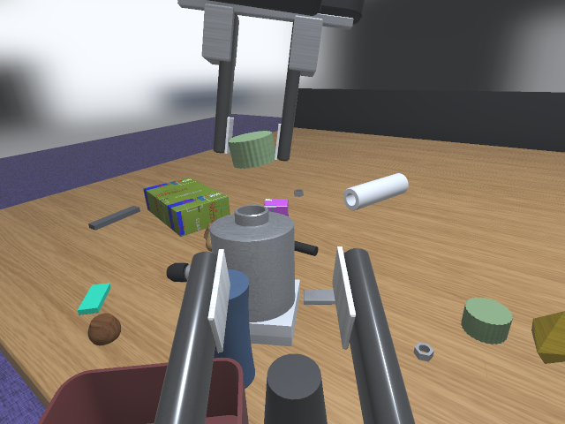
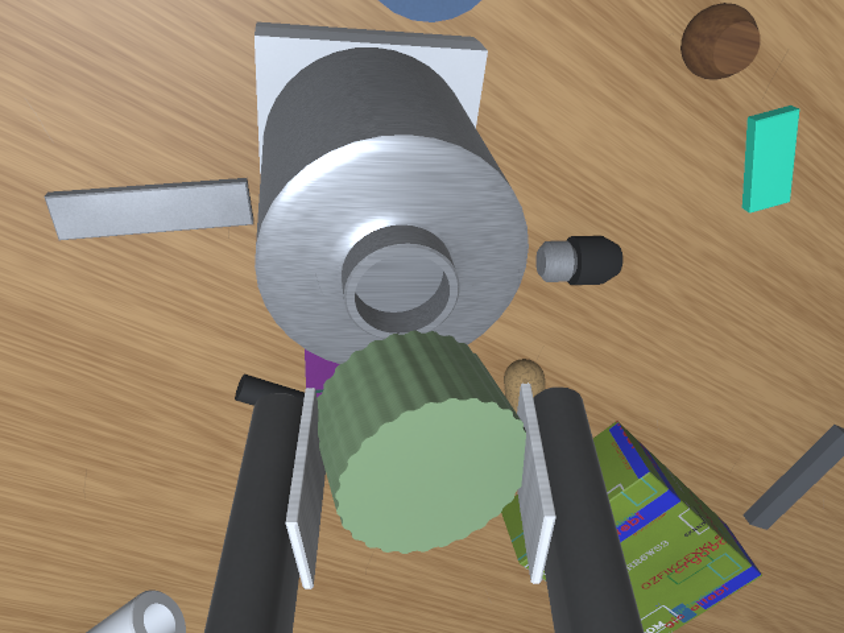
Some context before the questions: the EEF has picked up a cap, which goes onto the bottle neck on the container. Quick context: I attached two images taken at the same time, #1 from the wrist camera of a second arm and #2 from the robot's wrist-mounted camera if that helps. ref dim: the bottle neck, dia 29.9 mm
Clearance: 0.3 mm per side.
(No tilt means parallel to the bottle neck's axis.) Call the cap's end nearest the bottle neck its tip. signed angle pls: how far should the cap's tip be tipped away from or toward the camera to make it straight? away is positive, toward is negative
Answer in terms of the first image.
-4°
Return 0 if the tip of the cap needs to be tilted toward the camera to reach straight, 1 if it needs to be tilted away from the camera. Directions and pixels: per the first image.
0
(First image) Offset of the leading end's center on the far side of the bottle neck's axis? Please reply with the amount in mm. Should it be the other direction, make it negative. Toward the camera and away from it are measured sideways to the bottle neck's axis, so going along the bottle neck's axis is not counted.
-4.2
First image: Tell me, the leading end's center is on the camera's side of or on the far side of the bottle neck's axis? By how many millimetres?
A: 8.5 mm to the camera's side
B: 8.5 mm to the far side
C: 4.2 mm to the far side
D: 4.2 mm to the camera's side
D
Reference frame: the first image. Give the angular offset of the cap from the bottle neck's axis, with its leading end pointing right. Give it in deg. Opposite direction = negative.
9
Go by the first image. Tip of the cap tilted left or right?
Right
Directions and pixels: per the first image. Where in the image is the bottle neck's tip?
(251, 209)
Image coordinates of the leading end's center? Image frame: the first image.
(255, 161)
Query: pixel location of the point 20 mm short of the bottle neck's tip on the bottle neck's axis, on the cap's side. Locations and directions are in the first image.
(250, 187)
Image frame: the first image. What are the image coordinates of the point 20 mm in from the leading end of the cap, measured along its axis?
(250, 137)
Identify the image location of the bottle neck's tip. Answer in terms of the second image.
(402, 295)
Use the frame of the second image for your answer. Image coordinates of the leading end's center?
(403, 407)
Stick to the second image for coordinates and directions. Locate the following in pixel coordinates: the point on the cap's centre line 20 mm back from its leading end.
(436, 477)
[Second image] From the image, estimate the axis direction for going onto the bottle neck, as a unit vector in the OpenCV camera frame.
[-0.16, -0.60, 0.79]
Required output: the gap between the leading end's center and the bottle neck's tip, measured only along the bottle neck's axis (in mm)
43.1 mm
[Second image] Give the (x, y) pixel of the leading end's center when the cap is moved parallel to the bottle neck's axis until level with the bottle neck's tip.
(379, 286)
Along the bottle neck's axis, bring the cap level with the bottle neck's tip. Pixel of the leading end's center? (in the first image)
(257, 211)
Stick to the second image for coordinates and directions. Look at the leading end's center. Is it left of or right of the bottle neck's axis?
Left
